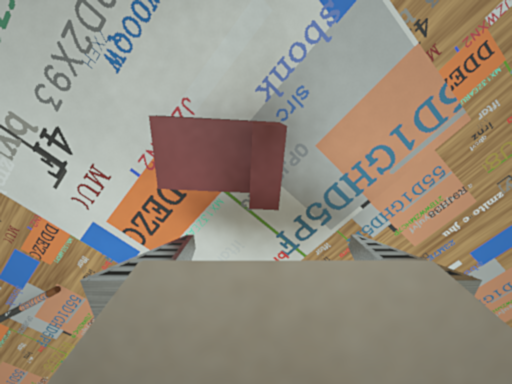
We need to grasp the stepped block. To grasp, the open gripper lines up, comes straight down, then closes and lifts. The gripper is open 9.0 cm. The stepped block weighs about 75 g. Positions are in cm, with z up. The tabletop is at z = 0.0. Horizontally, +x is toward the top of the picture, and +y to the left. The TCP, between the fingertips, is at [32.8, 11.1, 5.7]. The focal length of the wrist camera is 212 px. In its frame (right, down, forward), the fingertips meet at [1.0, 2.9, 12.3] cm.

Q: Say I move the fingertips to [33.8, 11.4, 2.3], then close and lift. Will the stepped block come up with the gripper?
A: Yes

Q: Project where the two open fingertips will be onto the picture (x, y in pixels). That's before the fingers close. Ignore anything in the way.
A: [202, 202] and [328, 202]
